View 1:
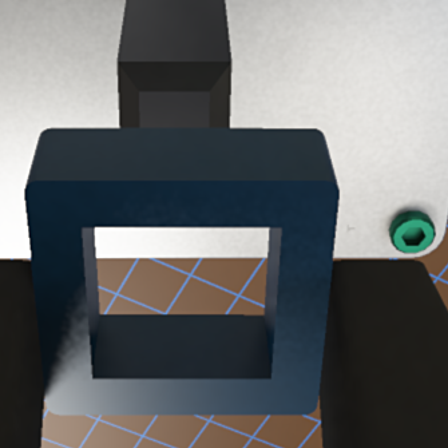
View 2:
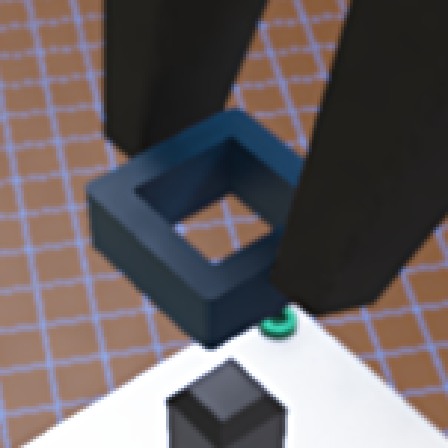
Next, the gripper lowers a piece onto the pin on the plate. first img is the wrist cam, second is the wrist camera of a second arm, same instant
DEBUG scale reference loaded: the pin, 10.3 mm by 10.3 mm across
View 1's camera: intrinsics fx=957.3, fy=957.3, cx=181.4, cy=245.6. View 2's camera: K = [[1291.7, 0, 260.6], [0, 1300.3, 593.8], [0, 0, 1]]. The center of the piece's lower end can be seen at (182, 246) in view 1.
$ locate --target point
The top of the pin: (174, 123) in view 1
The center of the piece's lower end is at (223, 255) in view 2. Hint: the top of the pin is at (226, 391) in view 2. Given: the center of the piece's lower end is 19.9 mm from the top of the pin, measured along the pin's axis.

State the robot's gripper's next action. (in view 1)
It's lined up and straight, so guide it straight on.

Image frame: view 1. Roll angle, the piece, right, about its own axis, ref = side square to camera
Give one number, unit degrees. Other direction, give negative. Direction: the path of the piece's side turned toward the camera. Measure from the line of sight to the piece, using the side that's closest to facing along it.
0
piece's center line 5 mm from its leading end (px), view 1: (181, 286)
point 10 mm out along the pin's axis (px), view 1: (173, 177)
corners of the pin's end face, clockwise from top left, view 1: (138, 91), (209, 91), (208, 154), (140, 154)
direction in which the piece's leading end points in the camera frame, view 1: [0.00, -0.55, 0.83]
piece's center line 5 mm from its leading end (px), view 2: (223, 217)
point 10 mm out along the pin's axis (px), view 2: (226, 329)
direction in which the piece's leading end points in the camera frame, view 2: [-0.03, 0.53, 0.85]
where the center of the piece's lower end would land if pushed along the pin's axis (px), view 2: (223, 386)
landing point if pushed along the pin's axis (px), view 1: (182, 125)

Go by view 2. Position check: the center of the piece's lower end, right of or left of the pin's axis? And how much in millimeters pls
0.3 mm left
